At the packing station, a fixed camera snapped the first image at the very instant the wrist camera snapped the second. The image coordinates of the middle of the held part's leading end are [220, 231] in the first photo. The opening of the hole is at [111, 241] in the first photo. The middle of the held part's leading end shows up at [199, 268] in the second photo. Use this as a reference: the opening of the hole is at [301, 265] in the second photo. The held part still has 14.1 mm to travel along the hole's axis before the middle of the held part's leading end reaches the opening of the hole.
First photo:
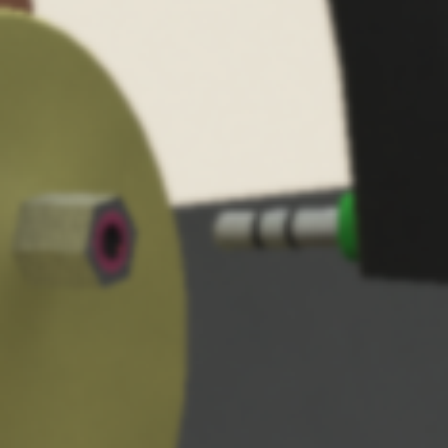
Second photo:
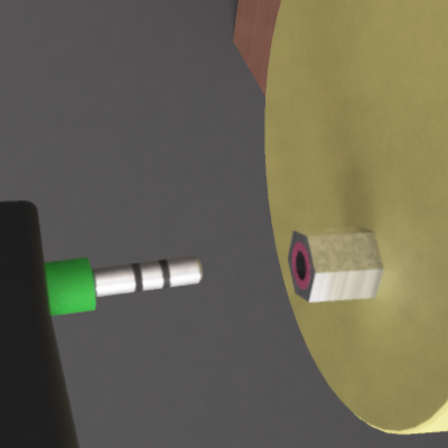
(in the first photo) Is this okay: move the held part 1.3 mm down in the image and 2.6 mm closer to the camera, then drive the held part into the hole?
Not yet. That move goes the wrong way. Tilt the held part's back end 3° down in the image and 2° closer to the camera, pivoting on its leading end. Move the held part 1.3 mm down in the image and 2.6 mm farther from the camera. Then guide it straight in.
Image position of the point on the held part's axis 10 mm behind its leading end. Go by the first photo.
[314, 228]
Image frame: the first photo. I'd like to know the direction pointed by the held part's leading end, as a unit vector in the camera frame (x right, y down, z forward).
[-0.81, 0.05, 0.58]
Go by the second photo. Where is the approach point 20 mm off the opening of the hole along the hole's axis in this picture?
[148, 275]
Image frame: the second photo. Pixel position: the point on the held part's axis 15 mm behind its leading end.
[82, 284]
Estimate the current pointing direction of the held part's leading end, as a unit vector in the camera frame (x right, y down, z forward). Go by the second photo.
[0.99, -0.12, 0.07]
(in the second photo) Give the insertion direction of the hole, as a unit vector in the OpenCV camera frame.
[1.00, -0.06, 0.06]
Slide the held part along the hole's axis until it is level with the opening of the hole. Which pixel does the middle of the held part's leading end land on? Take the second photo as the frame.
[308, 261]
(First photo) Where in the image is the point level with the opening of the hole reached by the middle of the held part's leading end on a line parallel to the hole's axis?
[97, 228]
